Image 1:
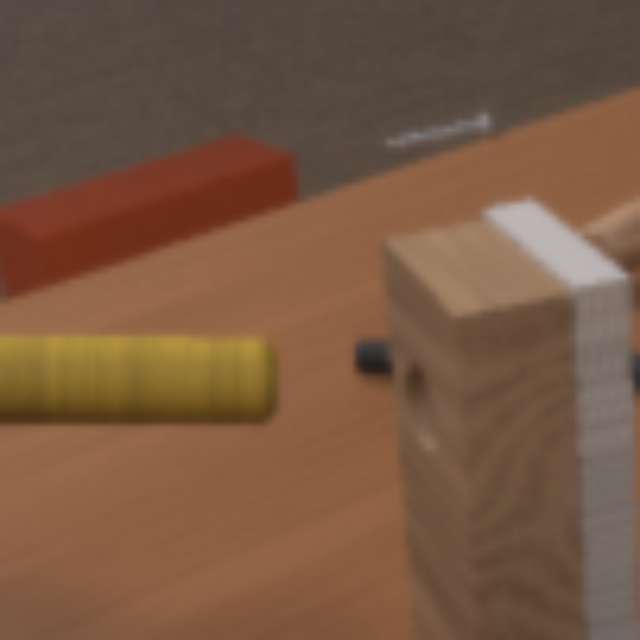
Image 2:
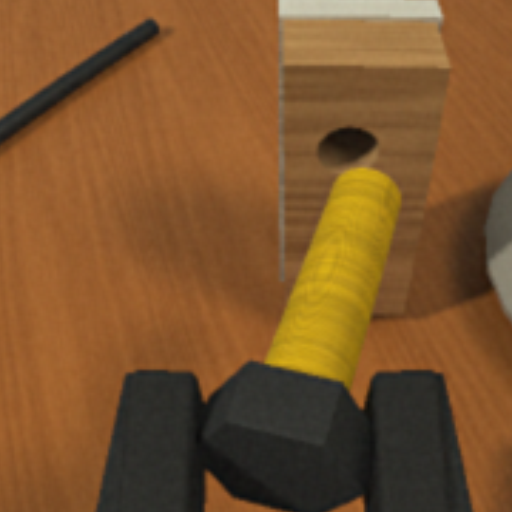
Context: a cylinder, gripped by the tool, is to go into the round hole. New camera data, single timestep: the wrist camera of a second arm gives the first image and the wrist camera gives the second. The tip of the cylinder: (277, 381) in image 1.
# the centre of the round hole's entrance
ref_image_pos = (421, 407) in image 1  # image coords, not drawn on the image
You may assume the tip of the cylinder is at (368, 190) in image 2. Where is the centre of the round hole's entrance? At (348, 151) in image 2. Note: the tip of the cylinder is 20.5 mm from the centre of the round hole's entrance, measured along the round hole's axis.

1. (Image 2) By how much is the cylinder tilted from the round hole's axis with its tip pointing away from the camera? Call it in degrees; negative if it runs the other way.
9
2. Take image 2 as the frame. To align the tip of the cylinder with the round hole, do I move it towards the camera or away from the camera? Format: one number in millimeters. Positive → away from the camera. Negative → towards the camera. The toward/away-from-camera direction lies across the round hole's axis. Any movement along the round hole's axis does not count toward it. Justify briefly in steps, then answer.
Image 2: tip at (368, 190), round hole at (348, 151)
Image 1: tip at (277, 381), round hole at (421, 407)
Let g be the gap along the axis, d the offset away from image 2's camera, and s the offset to the right in image 2
s ≈ 2.9 mm
In image 2 it looks 6.9 mm out along the axis: 0.67 g + 0.75 d - 0.01 s = 6.9
In image 1 it looks 18.2 mm out along the axis: 0.96 g + 0.09 d - 0.25 s = 18.2
Solving: g = 20.6 mm, d = -9.1 mm
=> 9.1
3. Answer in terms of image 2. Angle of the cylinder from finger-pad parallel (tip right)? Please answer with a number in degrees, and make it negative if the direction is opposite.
16
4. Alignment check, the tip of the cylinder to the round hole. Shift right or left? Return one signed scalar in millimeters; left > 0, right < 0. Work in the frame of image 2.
2.9
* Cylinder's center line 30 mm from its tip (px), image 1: (53, 380)
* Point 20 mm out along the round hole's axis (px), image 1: (284, 437)
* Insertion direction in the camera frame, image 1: [0.95, -0.21, 0.23]
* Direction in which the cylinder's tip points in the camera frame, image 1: [1.00, 0.01, 0.02]
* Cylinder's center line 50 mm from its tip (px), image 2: (287, 435)
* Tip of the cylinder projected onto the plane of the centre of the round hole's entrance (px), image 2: (359, 115)
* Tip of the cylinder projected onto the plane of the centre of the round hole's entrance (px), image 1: (420, 351)
